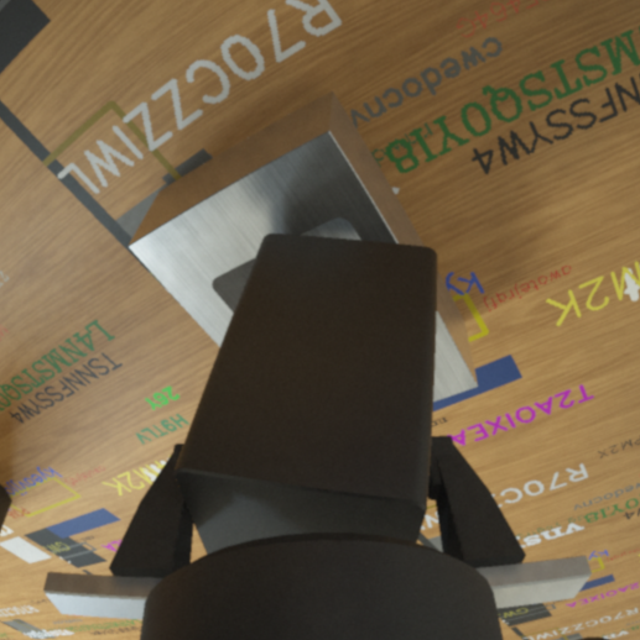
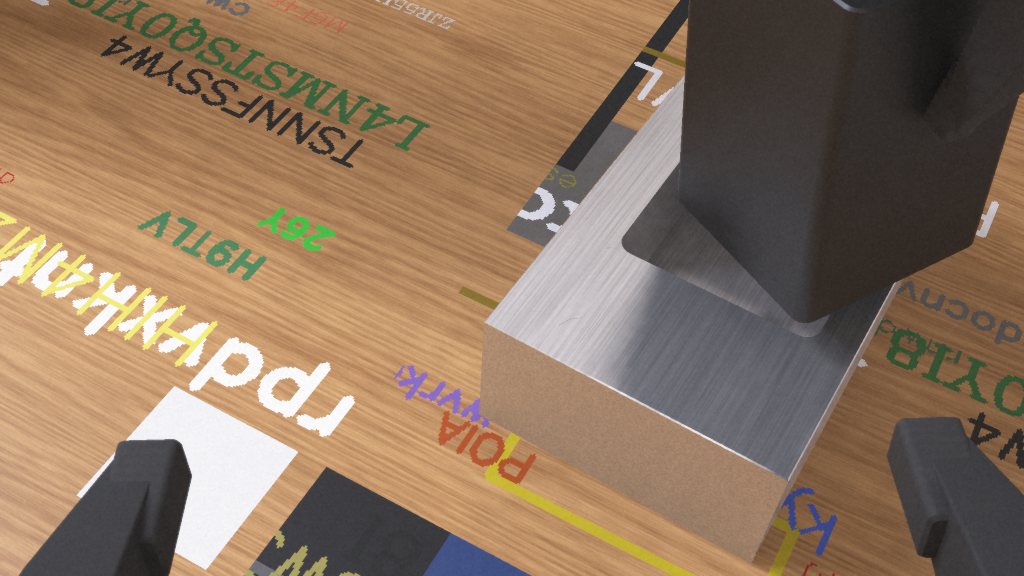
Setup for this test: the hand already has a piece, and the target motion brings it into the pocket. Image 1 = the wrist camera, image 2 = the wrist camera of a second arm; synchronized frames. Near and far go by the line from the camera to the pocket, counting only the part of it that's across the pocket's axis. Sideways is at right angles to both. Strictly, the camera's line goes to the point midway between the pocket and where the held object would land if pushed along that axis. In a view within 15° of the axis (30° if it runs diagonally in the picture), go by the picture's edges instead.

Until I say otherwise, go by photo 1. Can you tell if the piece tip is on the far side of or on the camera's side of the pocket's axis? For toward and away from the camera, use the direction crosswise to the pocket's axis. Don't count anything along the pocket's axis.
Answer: Camera's side
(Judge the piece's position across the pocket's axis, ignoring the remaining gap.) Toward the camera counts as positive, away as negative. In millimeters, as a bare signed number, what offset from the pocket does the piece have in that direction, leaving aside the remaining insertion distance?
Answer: 9.5
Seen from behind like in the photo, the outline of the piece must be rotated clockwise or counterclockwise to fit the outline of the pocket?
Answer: counterclockwise
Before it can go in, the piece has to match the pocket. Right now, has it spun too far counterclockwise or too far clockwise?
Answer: clockwise
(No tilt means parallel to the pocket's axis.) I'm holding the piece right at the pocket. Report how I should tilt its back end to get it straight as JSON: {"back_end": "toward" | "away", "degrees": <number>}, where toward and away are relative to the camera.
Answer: {"back_end": "toward", "degrees": 4}
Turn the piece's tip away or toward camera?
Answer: away
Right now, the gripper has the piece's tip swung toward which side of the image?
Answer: Right
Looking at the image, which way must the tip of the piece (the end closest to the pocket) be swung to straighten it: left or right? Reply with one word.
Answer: left
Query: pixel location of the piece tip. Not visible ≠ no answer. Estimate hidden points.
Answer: [347, 304]
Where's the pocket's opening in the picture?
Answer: [314, 306]
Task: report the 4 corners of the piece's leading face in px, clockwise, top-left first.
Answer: [263, 233], [436, 248], [418, 367], [275, 351]
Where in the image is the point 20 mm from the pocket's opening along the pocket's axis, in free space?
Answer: [311, 342]
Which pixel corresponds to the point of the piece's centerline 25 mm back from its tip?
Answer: [337, 357]
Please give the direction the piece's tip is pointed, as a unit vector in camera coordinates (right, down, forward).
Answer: [0.18, -0.74, 0.64]
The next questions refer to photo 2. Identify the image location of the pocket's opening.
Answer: [757, 225]
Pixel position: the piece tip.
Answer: [821, 218]
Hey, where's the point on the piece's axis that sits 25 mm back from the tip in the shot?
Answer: [834, 144]
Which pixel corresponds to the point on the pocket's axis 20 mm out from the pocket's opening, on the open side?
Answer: [773, 172]
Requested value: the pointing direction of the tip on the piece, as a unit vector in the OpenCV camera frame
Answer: [0.06, 0.67, 0.74]
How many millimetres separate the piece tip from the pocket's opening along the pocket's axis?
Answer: 10.3 mm
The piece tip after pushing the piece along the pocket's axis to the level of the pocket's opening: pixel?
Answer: [811, 244]
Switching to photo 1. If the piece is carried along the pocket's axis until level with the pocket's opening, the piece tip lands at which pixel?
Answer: [348, 286]
